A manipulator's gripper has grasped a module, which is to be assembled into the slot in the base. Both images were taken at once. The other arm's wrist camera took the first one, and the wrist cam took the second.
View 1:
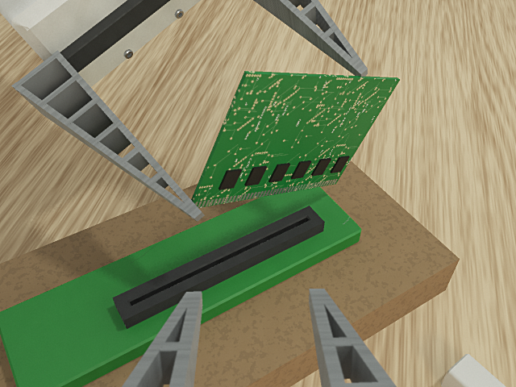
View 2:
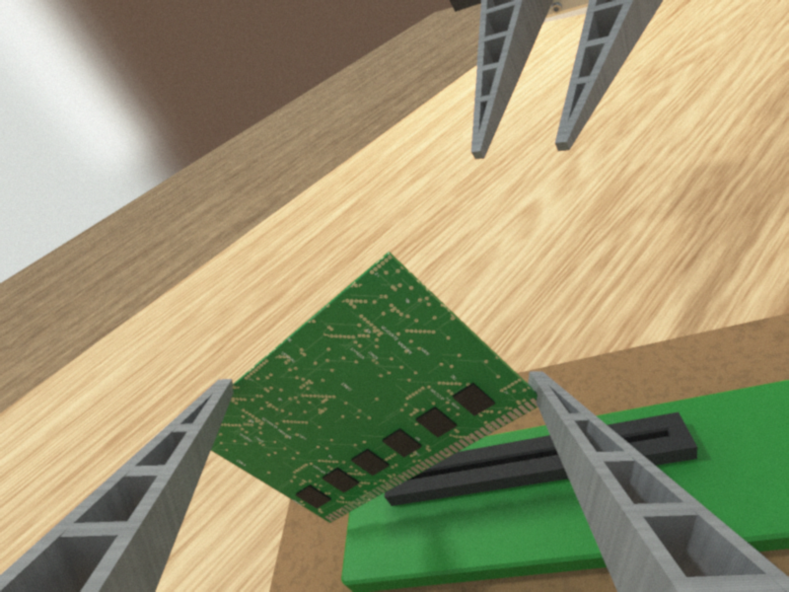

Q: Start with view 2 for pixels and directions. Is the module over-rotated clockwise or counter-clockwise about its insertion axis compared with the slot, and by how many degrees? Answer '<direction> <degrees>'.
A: counter-clockwise 3
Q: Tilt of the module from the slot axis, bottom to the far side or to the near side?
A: Near side
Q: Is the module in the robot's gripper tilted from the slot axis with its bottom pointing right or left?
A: Right
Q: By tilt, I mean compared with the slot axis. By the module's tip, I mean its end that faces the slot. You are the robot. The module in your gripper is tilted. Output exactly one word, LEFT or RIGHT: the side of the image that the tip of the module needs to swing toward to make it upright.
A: LEFT
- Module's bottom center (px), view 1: (271, 194)
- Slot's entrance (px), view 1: (225, 257)
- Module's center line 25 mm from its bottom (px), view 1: (293, 152)
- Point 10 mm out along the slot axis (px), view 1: (224, 243)
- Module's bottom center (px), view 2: (424, 468)
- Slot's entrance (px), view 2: (523, 456)
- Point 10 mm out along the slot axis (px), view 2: (517, 440)
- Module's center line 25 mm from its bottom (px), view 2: (370, 428)
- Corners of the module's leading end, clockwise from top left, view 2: (335, 516), (537, 403), (539, 407), (334, 521)
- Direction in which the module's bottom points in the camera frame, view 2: [0.69, 0.63, 0.35]
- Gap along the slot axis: 17 mm
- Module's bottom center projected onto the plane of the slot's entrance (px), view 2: (441, 494)
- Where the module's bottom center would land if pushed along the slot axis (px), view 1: (270, 219)
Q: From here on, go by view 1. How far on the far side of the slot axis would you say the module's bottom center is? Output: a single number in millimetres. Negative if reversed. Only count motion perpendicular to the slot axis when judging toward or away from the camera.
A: 23
